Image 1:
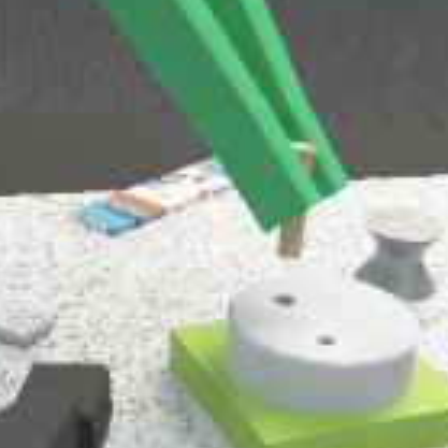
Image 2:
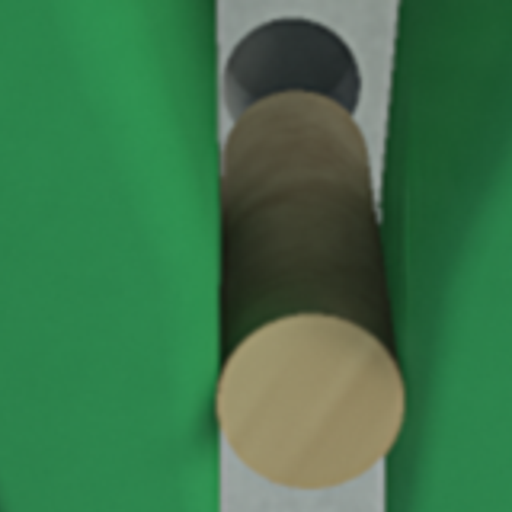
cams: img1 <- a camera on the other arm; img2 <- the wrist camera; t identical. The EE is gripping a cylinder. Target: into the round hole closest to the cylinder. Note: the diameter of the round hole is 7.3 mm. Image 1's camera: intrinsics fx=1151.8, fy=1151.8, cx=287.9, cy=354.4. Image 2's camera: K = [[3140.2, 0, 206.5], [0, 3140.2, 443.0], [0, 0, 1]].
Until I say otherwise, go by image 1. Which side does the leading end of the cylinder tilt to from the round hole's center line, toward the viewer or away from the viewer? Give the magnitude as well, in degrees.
0.0°
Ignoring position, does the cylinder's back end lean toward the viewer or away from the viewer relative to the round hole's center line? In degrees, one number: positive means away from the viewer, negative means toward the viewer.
0.0
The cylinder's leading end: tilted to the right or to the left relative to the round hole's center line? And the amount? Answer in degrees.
0.0°
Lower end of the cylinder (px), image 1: (289, 255)
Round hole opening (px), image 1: (284, 300)
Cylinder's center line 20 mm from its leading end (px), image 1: (296, 191)
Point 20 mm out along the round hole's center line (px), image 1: (291, 238)
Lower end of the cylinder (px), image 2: (295, 163)
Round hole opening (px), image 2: (291, 85)
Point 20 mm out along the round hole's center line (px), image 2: (298, 193)
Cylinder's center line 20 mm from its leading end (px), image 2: (303, 293)
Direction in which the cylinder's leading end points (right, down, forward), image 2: [0.01, -0.36, 0.93]
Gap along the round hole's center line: 14.8 mm
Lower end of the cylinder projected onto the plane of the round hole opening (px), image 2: (290, 85)
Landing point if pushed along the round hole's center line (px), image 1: (283, 300)
